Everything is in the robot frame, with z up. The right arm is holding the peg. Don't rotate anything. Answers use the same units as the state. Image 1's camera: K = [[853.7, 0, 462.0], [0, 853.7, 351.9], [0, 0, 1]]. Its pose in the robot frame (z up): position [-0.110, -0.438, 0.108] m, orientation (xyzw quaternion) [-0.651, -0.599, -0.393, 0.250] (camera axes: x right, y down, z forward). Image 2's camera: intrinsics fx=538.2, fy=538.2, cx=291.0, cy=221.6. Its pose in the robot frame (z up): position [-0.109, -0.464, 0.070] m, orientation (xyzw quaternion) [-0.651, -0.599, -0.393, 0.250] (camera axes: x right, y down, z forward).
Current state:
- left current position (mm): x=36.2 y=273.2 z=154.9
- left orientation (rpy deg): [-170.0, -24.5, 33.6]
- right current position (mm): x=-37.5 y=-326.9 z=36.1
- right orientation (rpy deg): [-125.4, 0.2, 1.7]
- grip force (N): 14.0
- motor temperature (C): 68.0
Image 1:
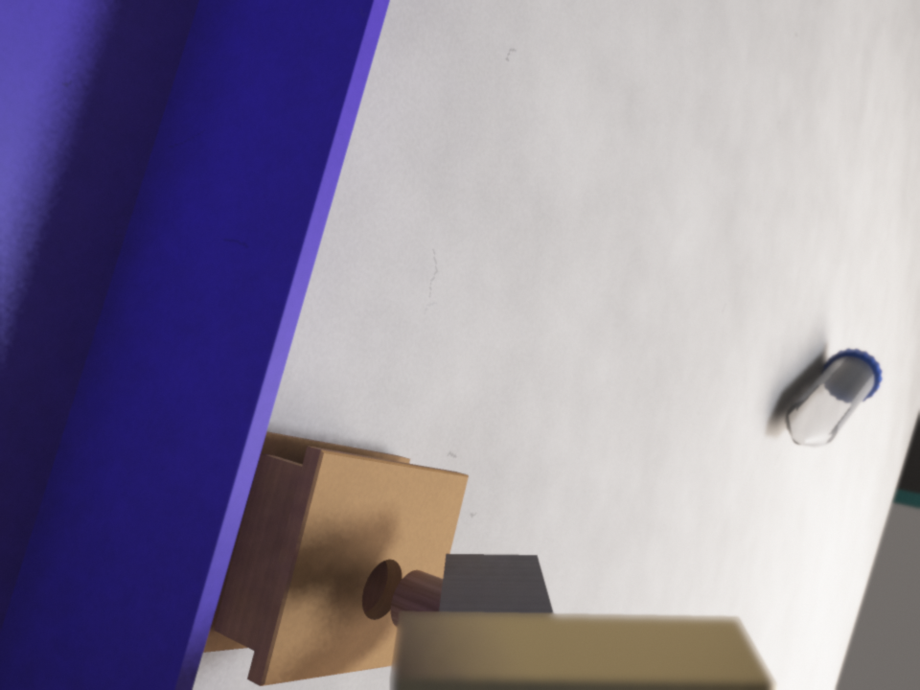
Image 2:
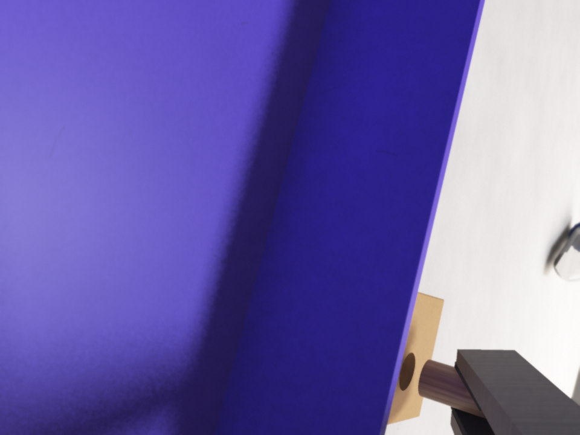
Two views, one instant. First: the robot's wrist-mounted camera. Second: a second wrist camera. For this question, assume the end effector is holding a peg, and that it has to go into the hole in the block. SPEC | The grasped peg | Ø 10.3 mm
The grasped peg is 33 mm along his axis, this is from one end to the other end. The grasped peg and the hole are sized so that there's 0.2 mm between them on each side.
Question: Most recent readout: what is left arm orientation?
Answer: [-170.0, -24.5, 33.6]
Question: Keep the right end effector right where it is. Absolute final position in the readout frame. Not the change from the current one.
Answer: x=-37.5 y=-326.9 z=36.1
